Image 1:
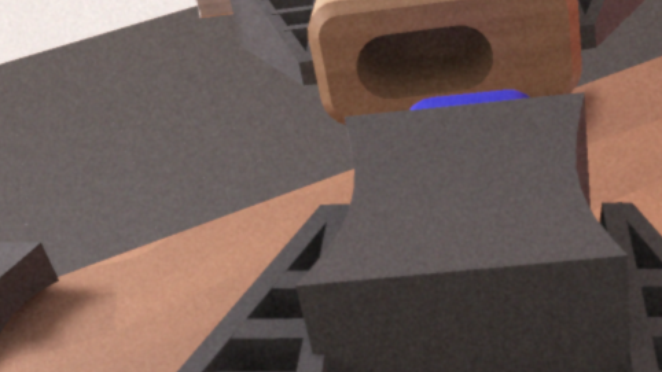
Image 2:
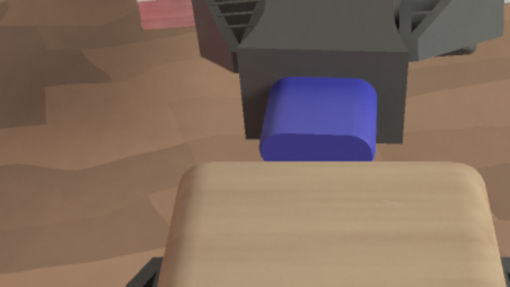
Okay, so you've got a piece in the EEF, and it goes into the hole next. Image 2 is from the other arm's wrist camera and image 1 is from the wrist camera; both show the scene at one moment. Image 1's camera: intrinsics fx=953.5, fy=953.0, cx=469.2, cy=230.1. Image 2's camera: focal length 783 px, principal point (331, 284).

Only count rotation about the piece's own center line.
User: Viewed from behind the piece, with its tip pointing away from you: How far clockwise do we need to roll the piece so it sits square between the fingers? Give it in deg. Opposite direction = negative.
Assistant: 6
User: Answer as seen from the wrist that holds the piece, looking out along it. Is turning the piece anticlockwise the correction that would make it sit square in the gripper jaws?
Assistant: No
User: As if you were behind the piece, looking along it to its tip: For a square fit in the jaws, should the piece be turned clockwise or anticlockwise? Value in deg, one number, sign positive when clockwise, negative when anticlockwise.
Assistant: 6
